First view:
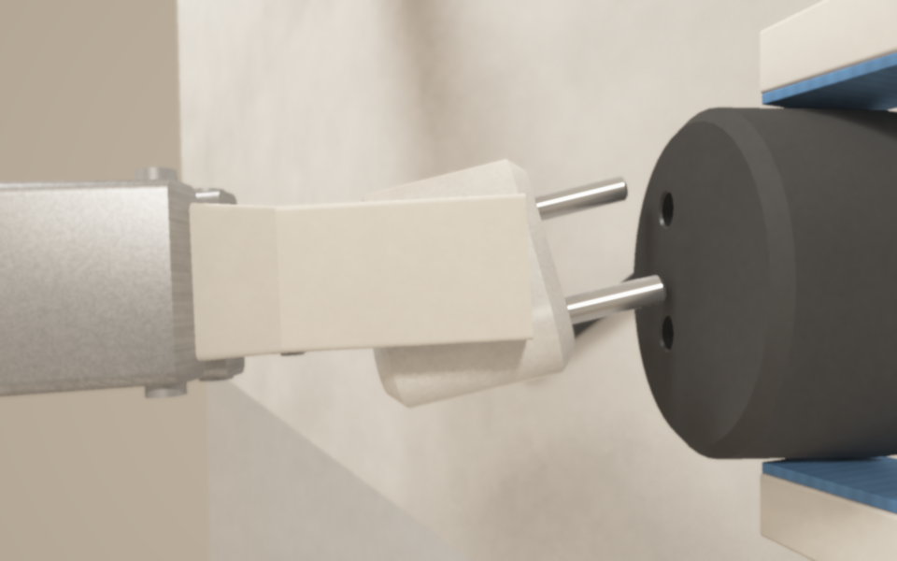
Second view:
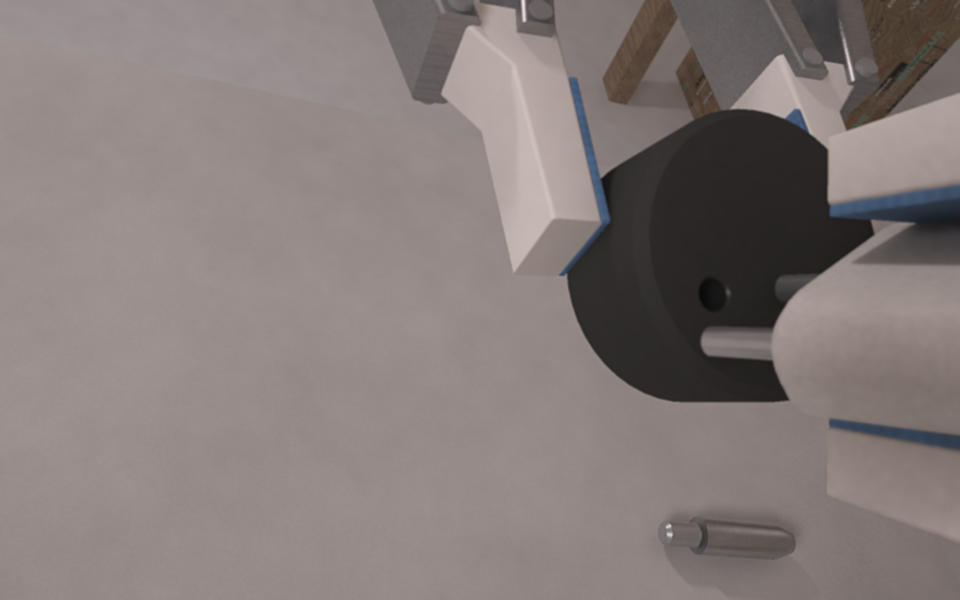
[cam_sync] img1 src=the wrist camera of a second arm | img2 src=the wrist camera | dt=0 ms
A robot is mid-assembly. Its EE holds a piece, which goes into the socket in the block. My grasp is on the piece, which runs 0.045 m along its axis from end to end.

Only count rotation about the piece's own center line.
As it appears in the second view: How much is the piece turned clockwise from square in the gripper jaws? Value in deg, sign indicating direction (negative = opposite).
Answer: -25
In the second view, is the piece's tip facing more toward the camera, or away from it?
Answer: away
